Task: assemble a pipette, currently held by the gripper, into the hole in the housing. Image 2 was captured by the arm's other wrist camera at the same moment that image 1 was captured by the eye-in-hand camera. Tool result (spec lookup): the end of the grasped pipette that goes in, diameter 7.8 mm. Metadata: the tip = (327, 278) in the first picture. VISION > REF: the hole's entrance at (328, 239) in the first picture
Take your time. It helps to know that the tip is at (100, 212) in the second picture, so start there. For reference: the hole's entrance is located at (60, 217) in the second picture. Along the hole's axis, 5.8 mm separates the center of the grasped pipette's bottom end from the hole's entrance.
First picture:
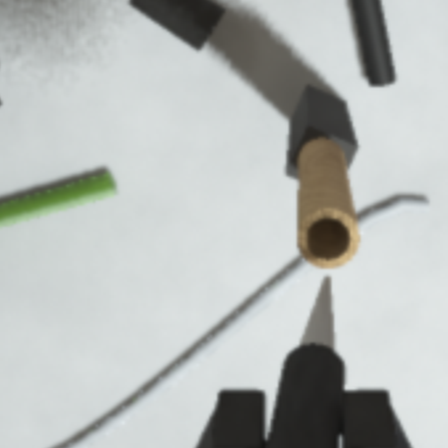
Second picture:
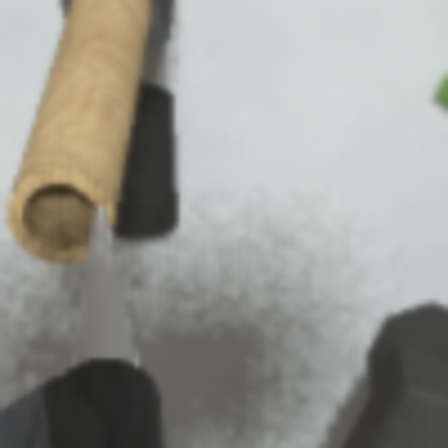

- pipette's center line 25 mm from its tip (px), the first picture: (319, 331)
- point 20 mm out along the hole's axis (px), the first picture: (330, 269)
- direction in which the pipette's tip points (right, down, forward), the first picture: [0.06, -0.21, 0.98]
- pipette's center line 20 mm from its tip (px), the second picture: (102, 297)
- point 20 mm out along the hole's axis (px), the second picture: (40, 295)
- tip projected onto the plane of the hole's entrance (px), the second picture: (104, 191)
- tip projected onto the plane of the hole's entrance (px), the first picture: (326, 269)

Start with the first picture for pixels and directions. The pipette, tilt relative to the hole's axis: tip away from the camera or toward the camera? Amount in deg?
toward, 4 degrees

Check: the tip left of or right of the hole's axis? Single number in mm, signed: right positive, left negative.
-1

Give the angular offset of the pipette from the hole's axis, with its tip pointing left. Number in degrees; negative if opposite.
-5

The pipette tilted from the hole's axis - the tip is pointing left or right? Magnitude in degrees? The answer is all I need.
right, 5 degrees

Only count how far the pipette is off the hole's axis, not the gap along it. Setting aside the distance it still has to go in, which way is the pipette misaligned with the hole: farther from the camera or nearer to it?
Farther

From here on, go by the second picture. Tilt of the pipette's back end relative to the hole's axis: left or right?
right

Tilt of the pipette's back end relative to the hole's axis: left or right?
right
